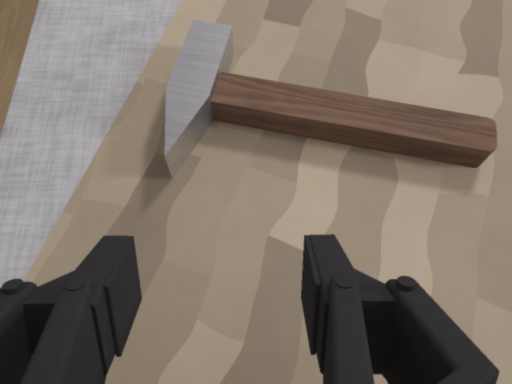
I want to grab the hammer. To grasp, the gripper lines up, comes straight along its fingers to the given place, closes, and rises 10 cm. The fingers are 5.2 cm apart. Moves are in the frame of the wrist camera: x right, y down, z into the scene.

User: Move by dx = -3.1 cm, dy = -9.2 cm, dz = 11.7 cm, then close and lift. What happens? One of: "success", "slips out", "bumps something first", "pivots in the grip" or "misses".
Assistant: misses
